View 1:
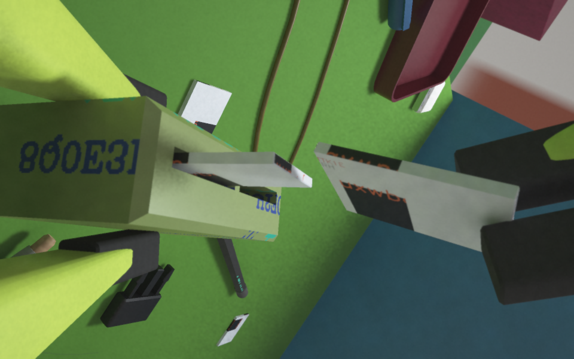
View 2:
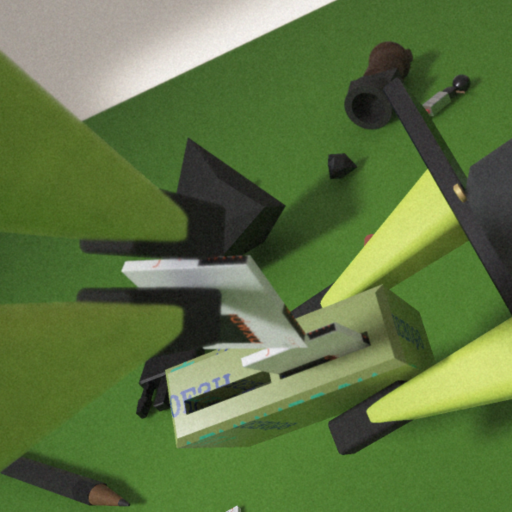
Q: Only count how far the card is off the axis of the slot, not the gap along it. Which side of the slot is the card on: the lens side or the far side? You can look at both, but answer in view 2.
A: the lens side
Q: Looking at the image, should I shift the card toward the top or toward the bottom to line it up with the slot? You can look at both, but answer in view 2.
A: Shift it toward the bottom of the image.
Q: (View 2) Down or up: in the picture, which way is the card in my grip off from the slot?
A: up
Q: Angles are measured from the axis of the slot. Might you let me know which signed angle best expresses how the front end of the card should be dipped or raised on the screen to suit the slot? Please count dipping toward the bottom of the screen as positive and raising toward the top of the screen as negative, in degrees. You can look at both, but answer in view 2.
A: -18°
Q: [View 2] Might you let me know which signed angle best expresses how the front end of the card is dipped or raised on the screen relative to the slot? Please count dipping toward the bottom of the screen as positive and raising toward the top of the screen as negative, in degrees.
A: +18°
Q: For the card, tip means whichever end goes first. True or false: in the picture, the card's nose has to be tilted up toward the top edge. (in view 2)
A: True
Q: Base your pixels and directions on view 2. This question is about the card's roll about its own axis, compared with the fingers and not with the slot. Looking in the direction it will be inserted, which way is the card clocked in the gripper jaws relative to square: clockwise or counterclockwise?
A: Counterclockwise
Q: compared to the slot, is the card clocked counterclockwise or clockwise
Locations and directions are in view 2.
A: clockwise
